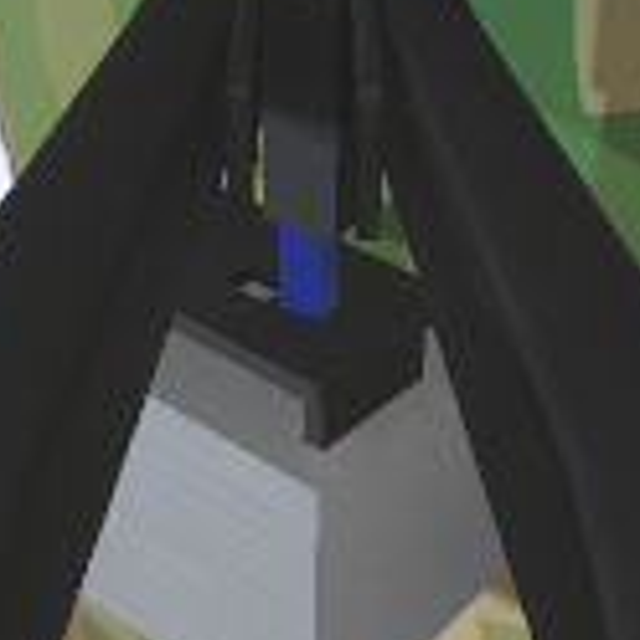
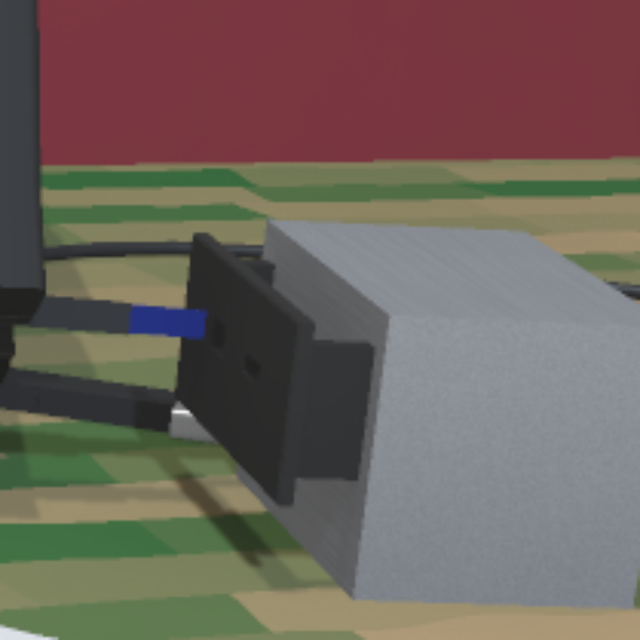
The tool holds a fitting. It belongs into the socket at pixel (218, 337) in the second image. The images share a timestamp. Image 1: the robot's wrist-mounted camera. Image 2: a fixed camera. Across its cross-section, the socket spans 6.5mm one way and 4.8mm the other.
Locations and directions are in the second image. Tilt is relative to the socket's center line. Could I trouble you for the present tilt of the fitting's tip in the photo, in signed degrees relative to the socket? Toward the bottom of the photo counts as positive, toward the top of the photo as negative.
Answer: +2°

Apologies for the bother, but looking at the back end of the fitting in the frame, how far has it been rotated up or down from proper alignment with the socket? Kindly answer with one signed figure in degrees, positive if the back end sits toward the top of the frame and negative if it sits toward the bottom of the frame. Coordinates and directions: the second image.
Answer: +2°

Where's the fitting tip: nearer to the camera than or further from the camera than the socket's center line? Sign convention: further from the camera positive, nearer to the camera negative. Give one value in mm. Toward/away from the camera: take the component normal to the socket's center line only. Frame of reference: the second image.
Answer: 7.9

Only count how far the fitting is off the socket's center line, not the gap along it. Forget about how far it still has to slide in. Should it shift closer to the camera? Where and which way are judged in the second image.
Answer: Yes

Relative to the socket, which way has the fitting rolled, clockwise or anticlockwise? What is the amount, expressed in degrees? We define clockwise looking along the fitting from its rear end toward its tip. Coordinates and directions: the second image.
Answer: Can't tell exactly from this view: somewhere between 1° anticlockwise and 30° anticlockwise. A closer look or another angle would help.

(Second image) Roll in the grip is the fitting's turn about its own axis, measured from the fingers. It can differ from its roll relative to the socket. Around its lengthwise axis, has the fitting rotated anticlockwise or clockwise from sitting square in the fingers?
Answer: clockwise

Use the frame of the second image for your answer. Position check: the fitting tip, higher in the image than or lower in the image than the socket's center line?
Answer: higher
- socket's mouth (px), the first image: (258, 282)
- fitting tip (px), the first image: (308, 303)
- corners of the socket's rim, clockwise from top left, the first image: (224, 281), (252, 265), (291, 284), (264, 300)
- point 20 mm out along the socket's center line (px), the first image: (257, 138)
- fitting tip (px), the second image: (200, 324)
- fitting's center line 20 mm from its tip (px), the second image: (67, 313)
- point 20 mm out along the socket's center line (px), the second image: (83, 331)
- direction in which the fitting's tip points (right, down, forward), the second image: [0.99, 0.07, 0.13]
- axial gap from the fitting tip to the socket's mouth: 0.5 mm
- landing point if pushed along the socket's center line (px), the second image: (203, 324)
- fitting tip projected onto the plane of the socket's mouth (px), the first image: (308, 307)
